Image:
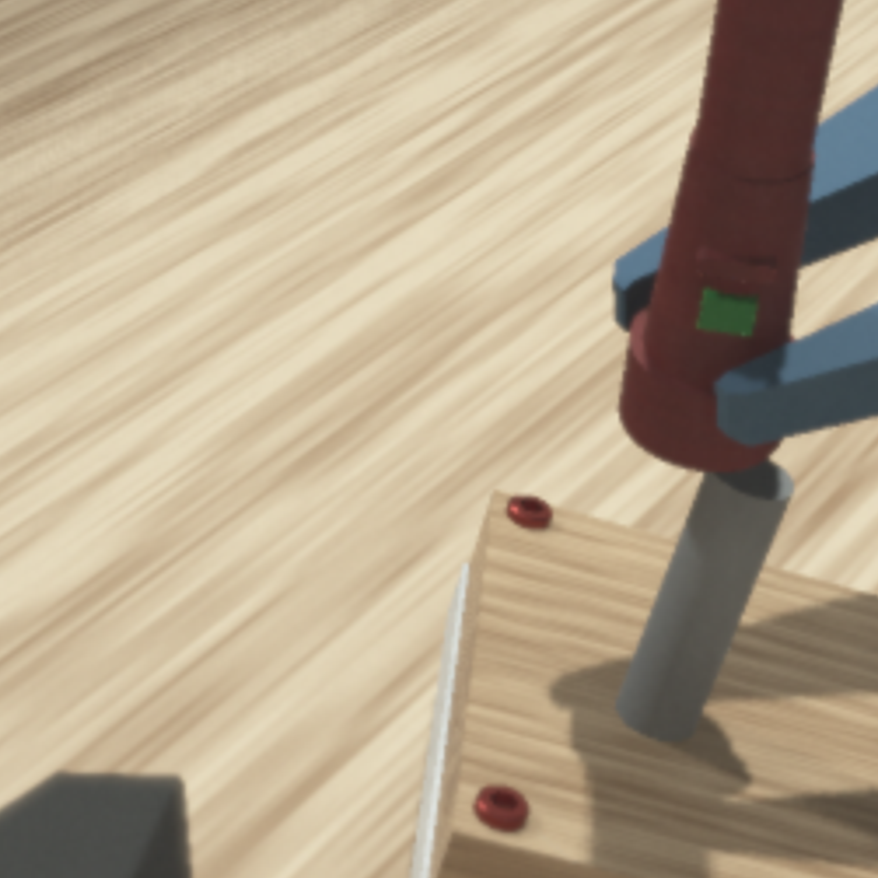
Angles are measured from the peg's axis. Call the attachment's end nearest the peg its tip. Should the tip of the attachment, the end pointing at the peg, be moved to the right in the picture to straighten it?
No

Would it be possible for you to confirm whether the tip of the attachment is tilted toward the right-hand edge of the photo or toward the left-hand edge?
It is tilted toward the right-hand edge.

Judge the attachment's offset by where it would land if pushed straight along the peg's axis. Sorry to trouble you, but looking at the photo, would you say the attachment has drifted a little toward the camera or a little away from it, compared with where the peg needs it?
away

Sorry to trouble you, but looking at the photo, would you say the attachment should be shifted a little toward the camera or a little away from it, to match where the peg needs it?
toward

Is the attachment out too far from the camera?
Yes

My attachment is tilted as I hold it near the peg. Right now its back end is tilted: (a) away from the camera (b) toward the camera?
b

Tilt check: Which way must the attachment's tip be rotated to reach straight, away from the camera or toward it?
The tip must be rotated 12° toward the camera.

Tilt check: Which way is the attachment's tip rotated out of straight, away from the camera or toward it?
The tip is rotated 12° away from the camera.

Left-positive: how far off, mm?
8 mm
